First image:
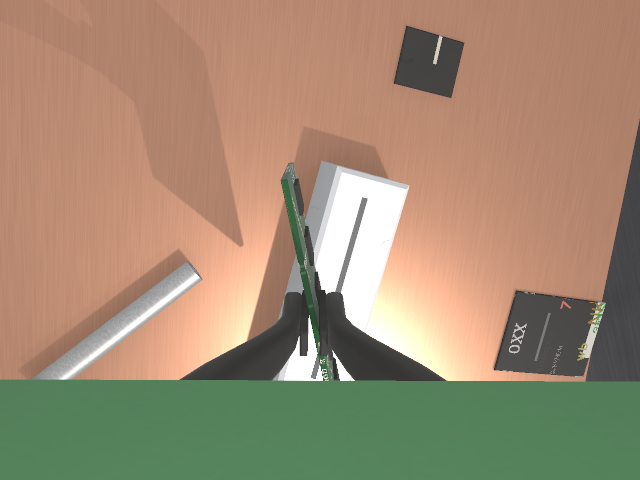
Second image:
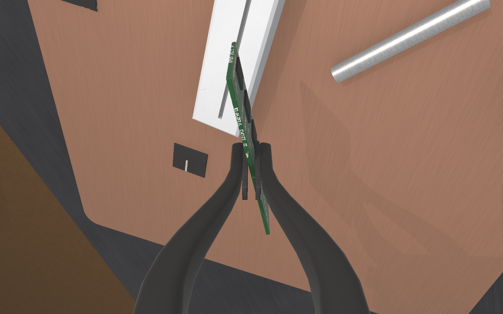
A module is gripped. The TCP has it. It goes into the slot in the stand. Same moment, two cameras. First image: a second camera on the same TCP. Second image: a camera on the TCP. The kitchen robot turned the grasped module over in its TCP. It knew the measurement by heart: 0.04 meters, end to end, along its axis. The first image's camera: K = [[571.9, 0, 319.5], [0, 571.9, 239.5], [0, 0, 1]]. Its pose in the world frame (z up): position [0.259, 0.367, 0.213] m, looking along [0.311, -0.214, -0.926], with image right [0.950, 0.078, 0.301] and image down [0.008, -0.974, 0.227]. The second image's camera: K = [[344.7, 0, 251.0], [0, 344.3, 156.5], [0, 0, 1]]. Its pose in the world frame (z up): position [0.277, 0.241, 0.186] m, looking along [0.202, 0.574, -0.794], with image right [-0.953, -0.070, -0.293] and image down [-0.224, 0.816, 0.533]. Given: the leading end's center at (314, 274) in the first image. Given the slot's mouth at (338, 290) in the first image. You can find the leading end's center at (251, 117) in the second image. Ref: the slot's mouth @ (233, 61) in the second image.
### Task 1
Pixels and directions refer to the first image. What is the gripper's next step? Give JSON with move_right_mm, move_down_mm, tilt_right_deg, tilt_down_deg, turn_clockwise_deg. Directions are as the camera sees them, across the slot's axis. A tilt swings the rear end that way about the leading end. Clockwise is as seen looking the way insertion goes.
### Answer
{"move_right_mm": 18.0, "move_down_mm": 16.2, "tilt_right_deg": 17, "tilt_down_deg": 0, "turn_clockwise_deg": 27}
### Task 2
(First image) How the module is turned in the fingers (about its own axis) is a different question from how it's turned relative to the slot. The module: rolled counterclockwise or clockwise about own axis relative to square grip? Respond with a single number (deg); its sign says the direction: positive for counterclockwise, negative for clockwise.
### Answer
11.6
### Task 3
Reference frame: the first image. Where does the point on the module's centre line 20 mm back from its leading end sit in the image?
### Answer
(314, 295)
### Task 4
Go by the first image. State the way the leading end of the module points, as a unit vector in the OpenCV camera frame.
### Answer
[-0.01, -0.23, 0.97]
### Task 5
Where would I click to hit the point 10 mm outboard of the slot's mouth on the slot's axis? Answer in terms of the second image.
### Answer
(227, 67)
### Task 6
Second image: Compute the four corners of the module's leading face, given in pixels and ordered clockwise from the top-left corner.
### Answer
(232, 45), (236, 44), (266, 174), (263, 175)
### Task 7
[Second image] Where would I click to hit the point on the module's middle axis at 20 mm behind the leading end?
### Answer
(251, 140)
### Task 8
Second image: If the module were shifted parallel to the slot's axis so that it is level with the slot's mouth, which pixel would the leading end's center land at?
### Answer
(266, 94)
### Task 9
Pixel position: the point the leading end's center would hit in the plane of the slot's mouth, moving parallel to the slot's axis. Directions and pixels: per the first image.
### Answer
(291, 252)
